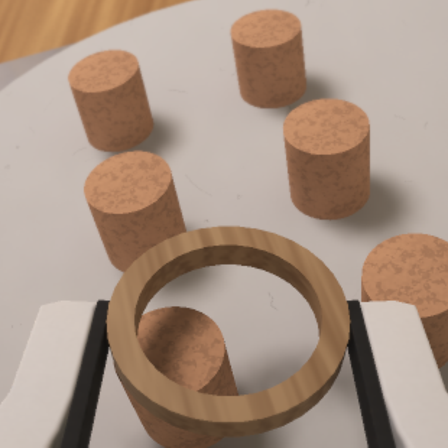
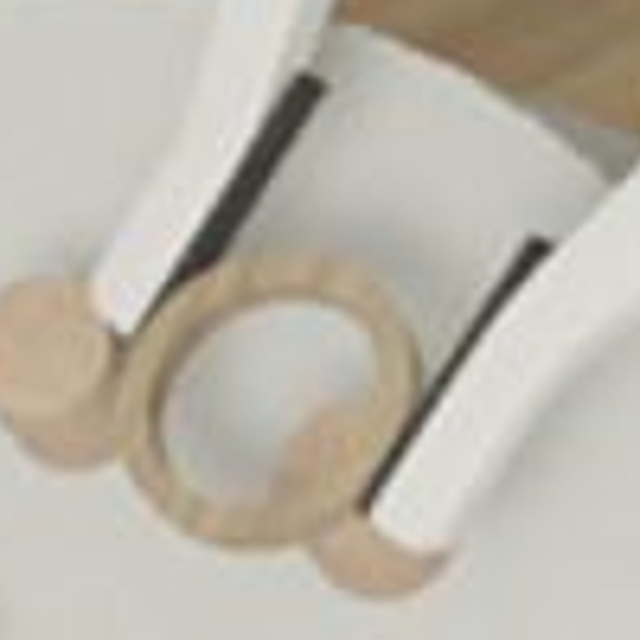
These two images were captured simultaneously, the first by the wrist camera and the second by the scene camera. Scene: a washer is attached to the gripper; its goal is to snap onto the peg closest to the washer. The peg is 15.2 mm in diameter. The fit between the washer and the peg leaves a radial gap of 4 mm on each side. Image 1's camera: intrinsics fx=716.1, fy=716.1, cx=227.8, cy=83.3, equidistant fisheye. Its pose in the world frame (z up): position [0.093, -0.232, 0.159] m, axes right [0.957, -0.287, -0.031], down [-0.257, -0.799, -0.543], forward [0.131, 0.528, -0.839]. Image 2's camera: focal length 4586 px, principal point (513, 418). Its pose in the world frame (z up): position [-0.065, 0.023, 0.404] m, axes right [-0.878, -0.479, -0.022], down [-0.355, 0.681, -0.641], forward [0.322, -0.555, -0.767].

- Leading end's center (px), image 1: (228, 333)
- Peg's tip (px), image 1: (168, 351)
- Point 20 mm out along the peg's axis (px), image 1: (133, 256)
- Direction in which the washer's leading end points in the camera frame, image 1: [0.00, 0.81, 0.59]
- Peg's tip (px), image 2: (347, 476)
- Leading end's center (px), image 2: (276, 410)
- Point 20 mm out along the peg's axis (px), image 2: (297, 404)
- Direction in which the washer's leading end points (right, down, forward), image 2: [0.30, 0.42, 0.86]
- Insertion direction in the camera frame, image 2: [0.20, 0.34, 0.92]
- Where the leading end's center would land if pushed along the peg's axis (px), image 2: (285, 424)
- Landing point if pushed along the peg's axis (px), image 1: (232, 348)
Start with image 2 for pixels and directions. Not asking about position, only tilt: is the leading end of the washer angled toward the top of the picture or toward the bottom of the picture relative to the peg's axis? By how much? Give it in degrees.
Down, 5 degrees
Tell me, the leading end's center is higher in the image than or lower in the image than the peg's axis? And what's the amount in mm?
Higher, 6 mm
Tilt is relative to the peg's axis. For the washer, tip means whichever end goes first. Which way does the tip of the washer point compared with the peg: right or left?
Right
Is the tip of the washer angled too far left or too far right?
Too far right
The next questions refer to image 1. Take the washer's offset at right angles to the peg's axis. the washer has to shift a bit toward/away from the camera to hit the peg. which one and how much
away, 3 mm
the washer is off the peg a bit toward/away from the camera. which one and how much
toward, 3 mm
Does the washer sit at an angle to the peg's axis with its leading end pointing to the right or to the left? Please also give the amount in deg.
Left, 7 degrees
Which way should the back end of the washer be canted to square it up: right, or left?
It should be canted left.
